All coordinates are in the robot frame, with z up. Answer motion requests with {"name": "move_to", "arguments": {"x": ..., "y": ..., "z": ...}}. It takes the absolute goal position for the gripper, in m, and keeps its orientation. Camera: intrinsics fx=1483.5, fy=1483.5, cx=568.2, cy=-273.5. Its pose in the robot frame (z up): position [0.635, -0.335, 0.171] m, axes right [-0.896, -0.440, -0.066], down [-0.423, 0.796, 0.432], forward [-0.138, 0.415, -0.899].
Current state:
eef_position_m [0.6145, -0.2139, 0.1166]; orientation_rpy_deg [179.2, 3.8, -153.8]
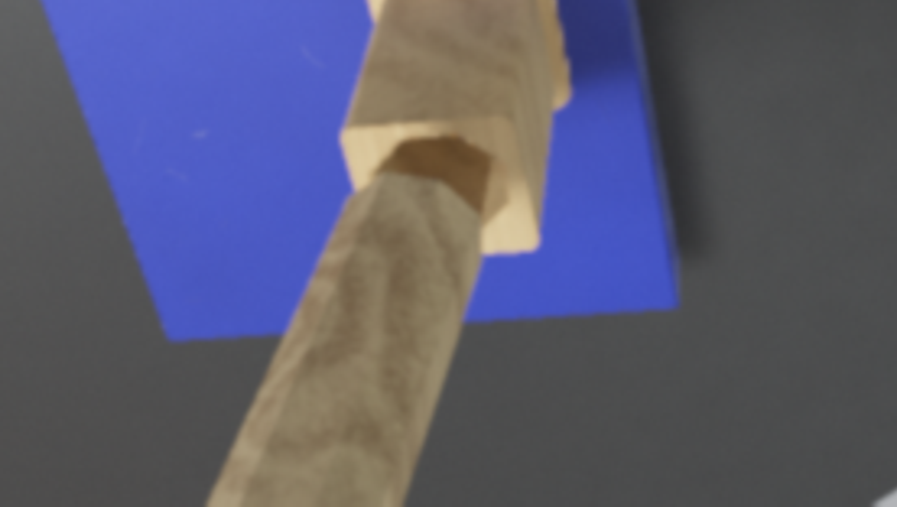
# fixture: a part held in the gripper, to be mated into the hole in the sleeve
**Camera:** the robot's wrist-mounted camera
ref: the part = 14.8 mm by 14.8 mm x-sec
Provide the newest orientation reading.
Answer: [179.2, 3.8, -153.8]
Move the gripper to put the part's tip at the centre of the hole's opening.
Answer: {"name": "move_to", "arguments": {"x": 0.6113, "y": -0.2087, "z": 0.1055}}
